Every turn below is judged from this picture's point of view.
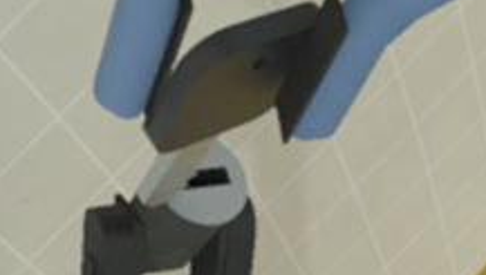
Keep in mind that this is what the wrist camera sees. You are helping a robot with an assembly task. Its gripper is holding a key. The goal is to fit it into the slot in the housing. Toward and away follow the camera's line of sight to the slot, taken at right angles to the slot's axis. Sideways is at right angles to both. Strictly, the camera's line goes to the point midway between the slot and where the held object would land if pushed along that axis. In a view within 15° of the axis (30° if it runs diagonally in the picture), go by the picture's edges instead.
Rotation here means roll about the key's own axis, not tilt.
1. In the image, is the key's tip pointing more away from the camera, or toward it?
away

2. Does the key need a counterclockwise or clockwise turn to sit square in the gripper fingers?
clockwise
